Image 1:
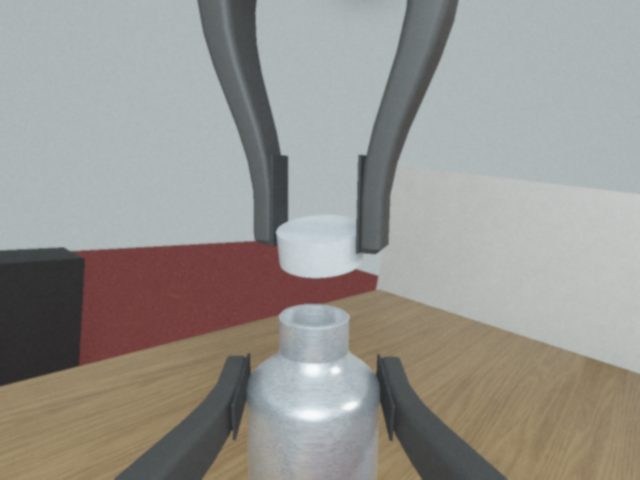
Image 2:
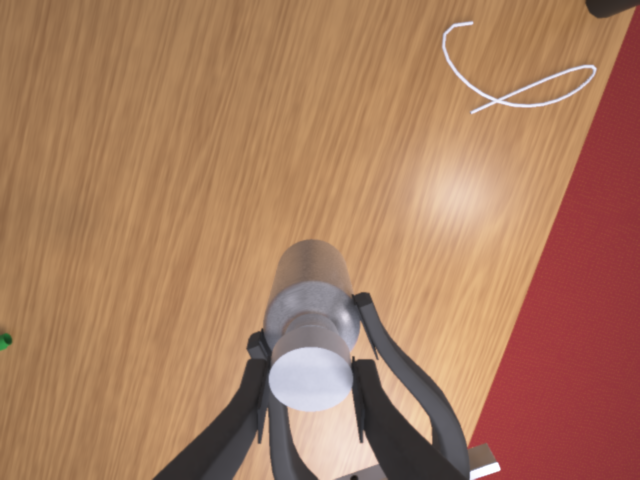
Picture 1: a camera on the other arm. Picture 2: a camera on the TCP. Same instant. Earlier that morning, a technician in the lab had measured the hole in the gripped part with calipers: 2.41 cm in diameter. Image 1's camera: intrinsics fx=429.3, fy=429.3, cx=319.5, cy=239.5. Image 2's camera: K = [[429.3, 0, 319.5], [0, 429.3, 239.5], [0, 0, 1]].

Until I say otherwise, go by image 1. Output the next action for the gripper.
Tilt the gripped part's back end 4° right and 11° to the far side, pivoting on its leading end. Shift the gripped part 2 mm left and 6 mm to the near side. Then guide it straight on.
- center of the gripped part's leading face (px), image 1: [321, 259]
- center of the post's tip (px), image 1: [314, 314]
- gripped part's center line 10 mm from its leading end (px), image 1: [319, 232]
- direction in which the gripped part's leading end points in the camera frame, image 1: [0.07, 0.93, 0.35]
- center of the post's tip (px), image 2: [311, 351]
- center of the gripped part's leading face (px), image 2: [311, 358]
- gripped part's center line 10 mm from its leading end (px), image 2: [311, 377]
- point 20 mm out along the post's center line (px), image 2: [311, 378]
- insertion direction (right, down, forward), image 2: [-0.02, -0.23, 0.97]
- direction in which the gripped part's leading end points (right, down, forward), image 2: [-0.01, -0.43, 0.90]
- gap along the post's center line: 18 mm
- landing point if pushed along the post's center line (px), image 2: [311, 336]
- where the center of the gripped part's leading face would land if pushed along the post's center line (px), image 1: [321, 308]
